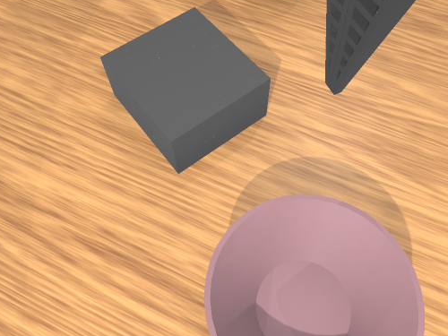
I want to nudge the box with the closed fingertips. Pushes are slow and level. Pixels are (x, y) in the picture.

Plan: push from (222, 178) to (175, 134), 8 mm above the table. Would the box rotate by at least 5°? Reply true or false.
true
